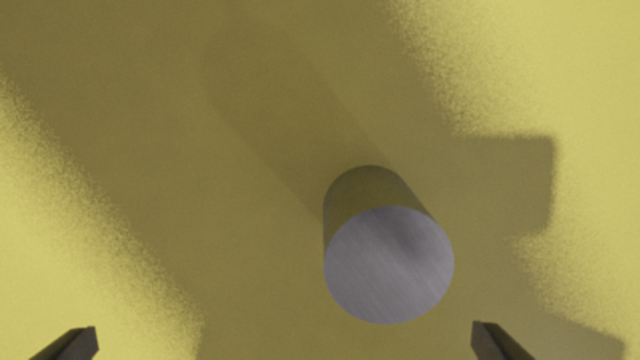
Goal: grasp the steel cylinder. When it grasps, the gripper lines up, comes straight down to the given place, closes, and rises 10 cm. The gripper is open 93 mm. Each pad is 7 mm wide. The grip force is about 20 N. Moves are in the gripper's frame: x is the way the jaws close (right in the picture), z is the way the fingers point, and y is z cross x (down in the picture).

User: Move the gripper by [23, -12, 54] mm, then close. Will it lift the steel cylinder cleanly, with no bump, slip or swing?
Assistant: Yes.

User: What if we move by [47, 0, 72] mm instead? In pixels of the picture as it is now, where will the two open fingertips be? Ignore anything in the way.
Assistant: [299, 227] and [518, 224]
